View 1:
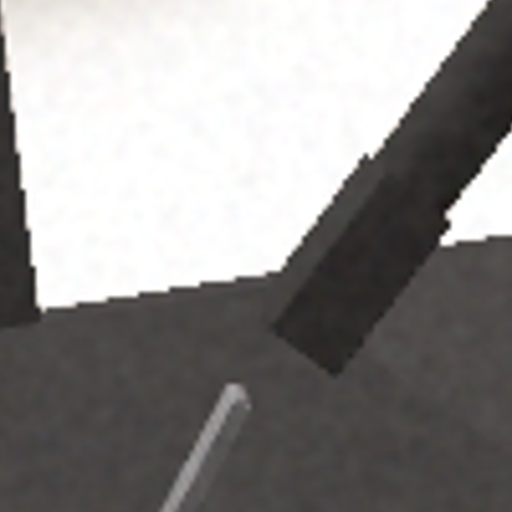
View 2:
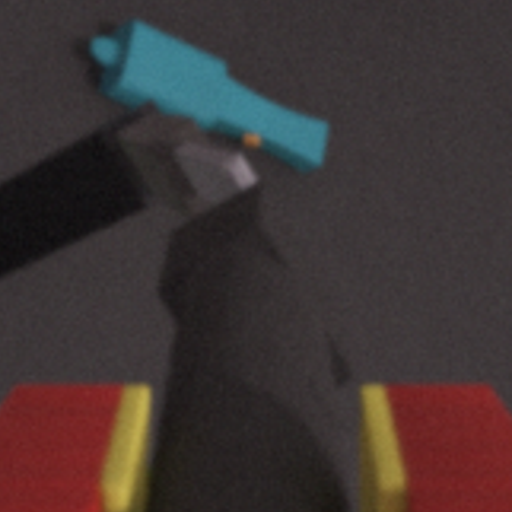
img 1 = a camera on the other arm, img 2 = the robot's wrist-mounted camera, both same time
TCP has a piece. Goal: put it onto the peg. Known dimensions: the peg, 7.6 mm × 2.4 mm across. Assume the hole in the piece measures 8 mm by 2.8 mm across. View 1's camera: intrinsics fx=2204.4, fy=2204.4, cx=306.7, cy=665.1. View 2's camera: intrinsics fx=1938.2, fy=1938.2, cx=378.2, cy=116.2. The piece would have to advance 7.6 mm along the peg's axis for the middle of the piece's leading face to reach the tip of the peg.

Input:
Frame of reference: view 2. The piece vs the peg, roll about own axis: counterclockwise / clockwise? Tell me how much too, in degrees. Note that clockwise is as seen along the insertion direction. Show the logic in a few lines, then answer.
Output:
Across its leading end, its midline runs from (208, 301) to (302, 245)
Matched to the peg, that would run from (208, 301) to (302, 245)
So it's rolled about 0°
So: 0°
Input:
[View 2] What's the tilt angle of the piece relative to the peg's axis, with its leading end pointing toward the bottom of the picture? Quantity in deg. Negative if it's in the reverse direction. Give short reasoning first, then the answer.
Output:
Leading end at (255, 273)
50 mm back along its center line: (254, 417)
If it were straight, that would be at (333, 329)
The difference has a component of 87.6 px toward the bottom of the picture
At about 13.3 px/mm, that's 87.6 / 13.3 = 6.6 mm
Its back end leans asin(6.6 / 50) = 8° that way, so its leading end points toward the top of the picture
So: -8
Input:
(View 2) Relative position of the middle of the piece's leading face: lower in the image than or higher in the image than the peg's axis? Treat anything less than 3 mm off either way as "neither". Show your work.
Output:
Leading end at (255, 273), peg at (249, 190)
Gap along the axis ≈ 7.6 mm
Pushed straight on, it lands at (247, 267)
Its miss has a component of 77.2 px toward the bottom of the picture
Scale that way ≈ 9.57 px/mm
Offset = 77.2 / 9.57 = 8.1 mm
So: Lower
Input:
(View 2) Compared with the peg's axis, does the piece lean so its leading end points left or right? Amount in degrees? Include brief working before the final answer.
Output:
Leading end at (255, 273)
50 mm back along its center line: (254, 417)
If it were straight, that would be at (333, 329)
The difference has a component of 77.5 px left
At about 13.2 px/mm, that's 77.5 / 13.2 = 5.9 mm
Its back end leans asin(5.9 / 50) = 7° that way, so its leading end points right
So: 7° right
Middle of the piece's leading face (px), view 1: (293, 340)
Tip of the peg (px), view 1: (241, 392)
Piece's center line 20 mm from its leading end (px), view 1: (388, 214)
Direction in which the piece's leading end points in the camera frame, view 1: [-0.60, 0.77, 0.19]
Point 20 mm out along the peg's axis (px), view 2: (273, 199)
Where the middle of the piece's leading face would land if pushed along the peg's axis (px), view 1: (266, 392)
